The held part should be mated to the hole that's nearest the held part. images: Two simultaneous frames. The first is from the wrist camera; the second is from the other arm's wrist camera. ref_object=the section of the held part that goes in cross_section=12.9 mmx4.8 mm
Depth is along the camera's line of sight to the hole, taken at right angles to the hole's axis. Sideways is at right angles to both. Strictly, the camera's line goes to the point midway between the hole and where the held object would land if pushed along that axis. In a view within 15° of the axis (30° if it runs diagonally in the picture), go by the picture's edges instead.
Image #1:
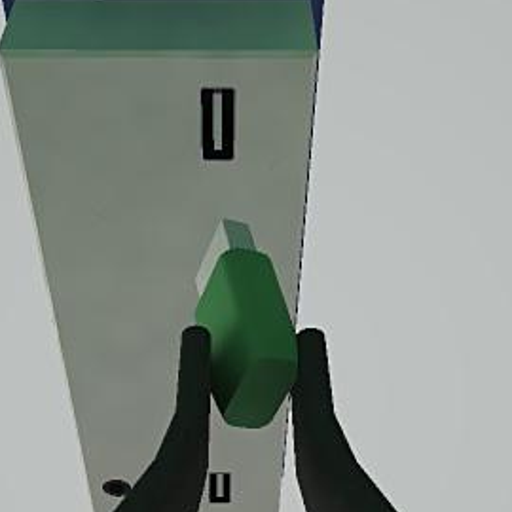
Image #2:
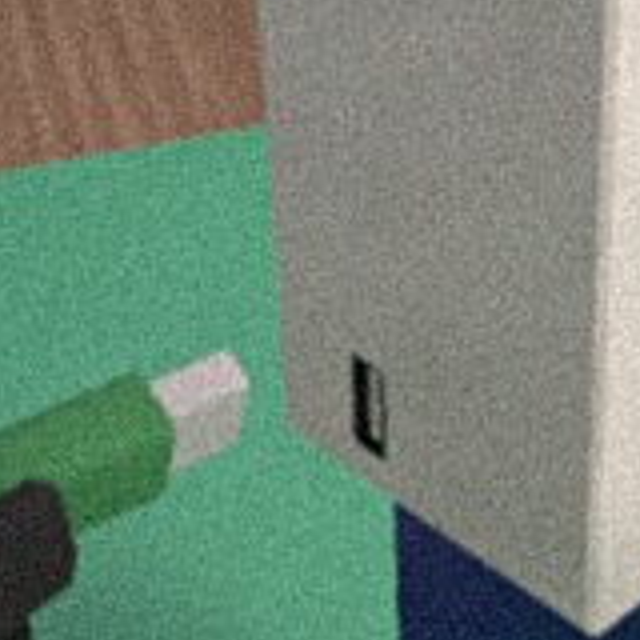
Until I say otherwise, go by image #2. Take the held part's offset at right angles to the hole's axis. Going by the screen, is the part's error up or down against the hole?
The error is up on the screen.
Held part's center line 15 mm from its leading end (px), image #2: [102, 455]

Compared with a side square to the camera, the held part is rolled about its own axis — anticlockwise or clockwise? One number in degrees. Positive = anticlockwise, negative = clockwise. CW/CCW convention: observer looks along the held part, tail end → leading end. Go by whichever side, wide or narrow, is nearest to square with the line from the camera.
25

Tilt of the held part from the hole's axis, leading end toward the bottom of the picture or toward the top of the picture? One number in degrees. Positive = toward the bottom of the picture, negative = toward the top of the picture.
6

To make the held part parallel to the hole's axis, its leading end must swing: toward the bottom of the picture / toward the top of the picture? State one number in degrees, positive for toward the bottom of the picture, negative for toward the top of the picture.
-6
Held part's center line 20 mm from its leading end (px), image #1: [243, 332]
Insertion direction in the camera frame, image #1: [0.00, -0.75, 0.66]
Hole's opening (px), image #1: [217, 125]
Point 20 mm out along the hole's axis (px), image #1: [217, 195]
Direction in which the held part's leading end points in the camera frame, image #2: [0.76, -0.36, 0.54]

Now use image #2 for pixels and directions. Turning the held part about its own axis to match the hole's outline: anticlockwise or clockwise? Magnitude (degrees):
21° anticlockwise

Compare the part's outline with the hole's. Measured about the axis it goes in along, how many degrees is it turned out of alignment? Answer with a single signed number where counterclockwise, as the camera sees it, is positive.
-21 degrees
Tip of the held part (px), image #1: [221, 252]
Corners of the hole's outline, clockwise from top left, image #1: [201, 87], [234, 87], [233, 159], [202, 159]
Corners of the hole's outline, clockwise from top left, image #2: [351, 351], [384, 372], [387, 462], [355, 441]
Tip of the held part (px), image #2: [232, 396]
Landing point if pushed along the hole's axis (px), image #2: [362, 320]
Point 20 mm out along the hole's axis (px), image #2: [230, 493]
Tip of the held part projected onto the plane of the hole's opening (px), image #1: [221, 187]

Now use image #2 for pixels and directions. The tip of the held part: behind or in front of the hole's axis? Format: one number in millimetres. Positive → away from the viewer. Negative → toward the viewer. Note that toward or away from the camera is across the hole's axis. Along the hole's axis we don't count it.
-8.7

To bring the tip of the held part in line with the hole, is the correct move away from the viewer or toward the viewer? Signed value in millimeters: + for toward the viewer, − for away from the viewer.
-8.7
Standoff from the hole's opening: 18.3 mm

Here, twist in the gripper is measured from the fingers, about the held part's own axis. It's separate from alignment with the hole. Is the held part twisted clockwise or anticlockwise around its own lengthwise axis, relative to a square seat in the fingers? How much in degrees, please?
20° clockwise

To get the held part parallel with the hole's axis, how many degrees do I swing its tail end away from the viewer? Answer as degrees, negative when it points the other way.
-8
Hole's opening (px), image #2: [369, 407]

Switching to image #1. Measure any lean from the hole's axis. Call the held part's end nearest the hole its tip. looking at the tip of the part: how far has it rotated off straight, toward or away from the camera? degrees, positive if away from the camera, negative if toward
+2°

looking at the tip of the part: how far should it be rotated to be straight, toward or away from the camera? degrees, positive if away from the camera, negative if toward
-2°
